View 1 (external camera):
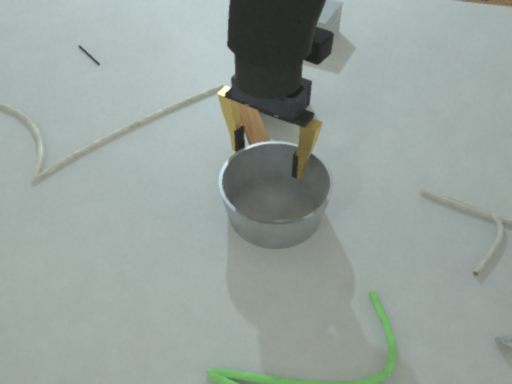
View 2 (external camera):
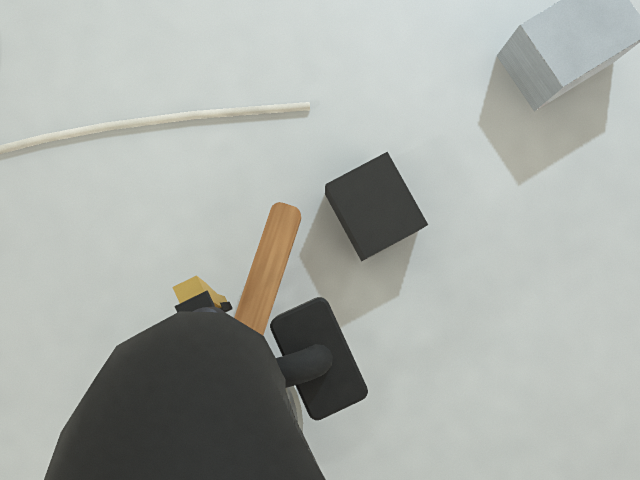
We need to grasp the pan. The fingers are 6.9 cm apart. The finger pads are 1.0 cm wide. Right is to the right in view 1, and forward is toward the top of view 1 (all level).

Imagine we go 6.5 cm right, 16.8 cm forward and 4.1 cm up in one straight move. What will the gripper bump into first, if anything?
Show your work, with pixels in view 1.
Path of the gripper's tip: (267, 162) to (314, 50)
Height above the table: 3.1 cm to 7.2 cm
After 1.0 cm, a finger hits the pan at (247, 132).
Answer: The pan
